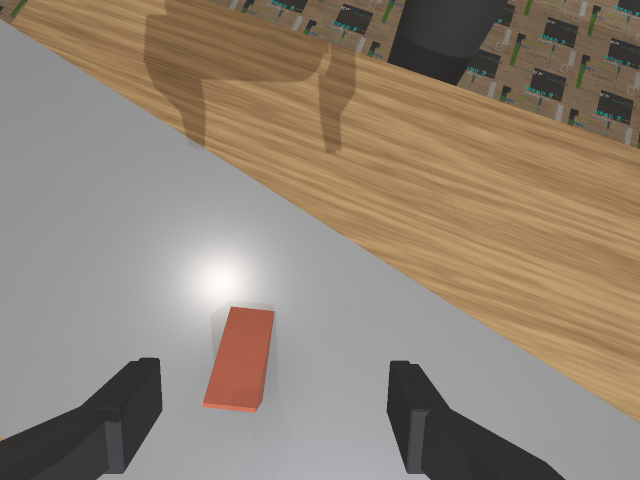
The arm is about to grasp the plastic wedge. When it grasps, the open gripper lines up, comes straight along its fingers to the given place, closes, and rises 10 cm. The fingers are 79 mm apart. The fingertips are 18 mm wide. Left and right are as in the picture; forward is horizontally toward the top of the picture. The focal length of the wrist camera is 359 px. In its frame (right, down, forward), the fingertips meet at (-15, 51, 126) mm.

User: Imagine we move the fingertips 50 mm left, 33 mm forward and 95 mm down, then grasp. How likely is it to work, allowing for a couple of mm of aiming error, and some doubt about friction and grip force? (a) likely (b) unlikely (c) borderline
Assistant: b

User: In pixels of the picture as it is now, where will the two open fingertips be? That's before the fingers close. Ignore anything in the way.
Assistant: (145, 307) and (273, 309)

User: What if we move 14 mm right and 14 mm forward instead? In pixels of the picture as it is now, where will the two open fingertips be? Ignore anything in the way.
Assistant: (205, 342) and (423, 345)

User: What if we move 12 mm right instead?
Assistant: (195, 384) and (420, 386)

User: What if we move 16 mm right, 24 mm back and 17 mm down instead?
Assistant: (214, 445) and (421, 446)

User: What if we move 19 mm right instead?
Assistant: (217, 384) and (441, 386)

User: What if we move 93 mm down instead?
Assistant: (222, 363) and (353, 364)

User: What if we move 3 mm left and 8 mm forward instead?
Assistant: (155, 360) and (377, 362)

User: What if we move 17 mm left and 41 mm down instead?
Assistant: (158, 372) and (331, 374)

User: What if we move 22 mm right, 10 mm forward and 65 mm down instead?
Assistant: (253, 347) and (401, 349)
